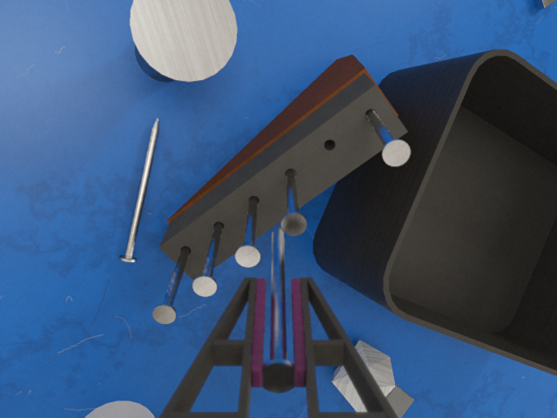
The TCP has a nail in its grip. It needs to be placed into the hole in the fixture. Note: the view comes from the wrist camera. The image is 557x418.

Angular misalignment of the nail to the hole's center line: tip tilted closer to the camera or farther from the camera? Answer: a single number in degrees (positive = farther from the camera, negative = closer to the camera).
1
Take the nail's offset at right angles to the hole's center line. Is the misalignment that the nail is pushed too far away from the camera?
Yes
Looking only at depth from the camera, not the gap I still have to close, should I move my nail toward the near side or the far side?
Toward the near side.
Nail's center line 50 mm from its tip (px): (278, 328)
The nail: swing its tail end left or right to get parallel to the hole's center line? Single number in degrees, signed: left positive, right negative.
0
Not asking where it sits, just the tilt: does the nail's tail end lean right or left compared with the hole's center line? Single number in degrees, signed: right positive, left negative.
0
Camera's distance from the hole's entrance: 18.4 cm
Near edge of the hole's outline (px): (329, 139)
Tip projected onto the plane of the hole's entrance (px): (278, 179)
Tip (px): (277, 226)
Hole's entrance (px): (329, 145)
